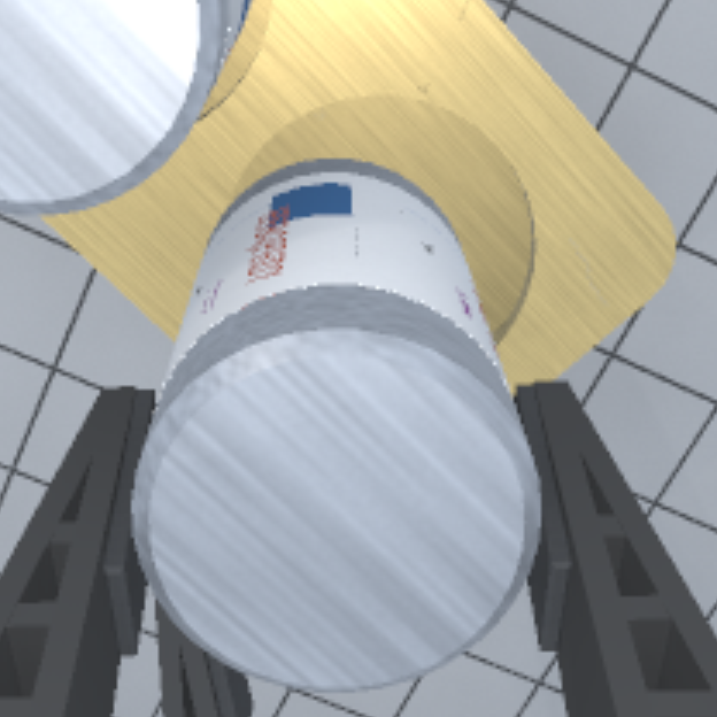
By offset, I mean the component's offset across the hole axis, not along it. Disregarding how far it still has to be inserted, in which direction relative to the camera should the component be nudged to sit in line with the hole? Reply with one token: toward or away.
toward

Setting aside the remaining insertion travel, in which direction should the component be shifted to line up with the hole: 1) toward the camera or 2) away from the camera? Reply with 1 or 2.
1

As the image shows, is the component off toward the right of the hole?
No

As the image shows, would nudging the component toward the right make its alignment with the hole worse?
No

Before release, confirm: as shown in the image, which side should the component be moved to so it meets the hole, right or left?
Right
